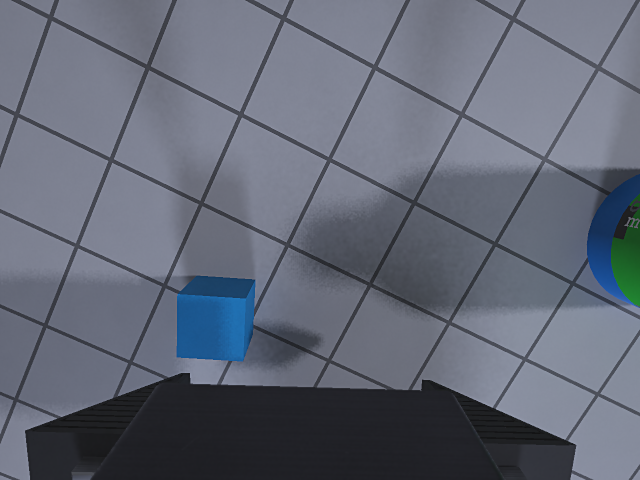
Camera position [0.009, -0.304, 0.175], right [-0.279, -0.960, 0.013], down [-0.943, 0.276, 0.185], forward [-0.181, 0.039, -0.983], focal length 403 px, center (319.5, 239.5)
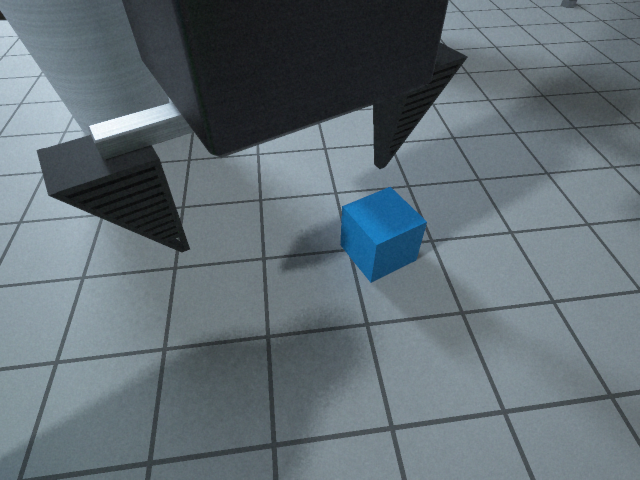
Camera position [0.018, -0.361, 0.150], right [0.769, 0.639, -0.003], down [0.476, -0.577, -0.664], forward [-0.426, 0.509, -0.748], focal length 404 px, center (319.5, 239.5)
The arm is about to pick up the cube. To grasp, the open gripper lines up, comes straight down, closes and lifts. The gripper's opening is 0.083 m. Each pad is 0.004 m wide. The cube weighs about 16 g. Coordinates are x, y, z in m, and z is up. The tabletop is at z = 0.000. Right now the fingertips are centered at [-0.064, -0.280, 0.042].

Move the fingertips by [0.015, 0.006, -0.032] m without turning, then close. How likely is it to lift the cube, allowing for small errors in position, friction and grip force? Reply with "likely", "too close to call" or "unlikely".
too close to call
